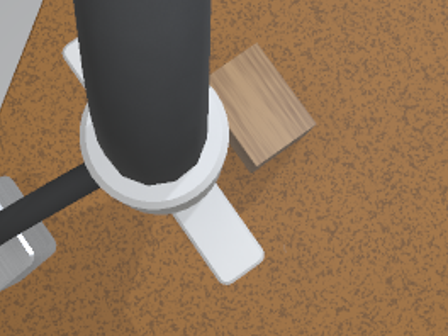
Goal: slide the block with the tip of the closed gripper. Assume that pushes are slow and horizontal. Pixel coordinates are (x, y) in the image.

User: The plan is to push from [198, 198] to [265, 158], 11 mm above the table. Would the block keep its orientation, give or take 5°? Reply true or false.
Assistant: false

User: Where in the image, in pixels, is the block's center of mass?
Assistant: [253, 110]

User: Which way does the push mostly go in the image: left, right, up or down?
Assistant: right
